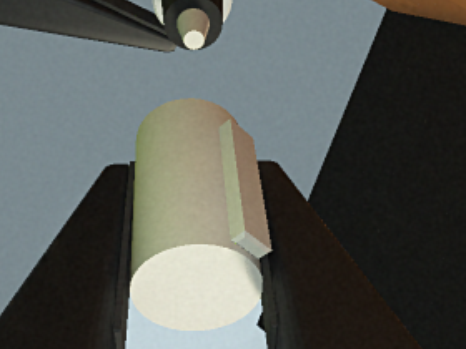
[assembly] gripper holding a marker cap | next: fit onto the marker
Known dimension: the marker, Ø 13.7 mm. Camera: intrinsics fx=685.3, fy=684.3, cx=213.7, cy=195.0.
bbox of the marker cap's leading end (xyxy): [136, 97, 241, 181]
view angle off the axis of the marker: 27°
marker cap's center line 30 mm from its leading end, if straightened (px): (192, 266)
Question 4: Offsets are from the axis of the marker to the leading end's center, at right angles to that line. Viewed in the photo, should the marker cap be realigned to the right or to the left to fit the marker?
Right
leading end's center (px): (189, 141)
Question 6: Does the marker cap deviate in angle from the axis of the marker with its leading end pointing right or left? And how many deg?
left, 1°
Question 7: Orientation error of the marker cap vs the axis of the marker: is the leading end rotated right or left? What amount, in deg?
left, 1°
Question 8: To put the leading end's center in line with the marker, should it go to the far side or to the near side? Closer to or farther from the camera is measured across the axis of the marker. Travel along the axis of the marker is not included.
near side
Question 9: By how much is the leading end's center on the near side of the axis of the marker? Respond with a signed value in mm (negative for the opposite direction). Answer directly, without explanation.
-4
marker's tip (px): (193, 40)
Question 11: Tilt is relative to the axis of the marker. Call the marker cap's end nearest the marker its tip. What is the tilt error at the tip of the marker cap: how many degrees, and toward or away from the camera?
2° toward the camera
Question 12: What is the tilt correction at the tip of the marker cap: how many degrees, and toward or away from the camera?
2° away from the camera
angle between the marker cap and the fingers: 5°
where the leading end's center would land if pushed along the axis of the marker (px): (186, 59)
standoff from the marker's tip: 29 mm
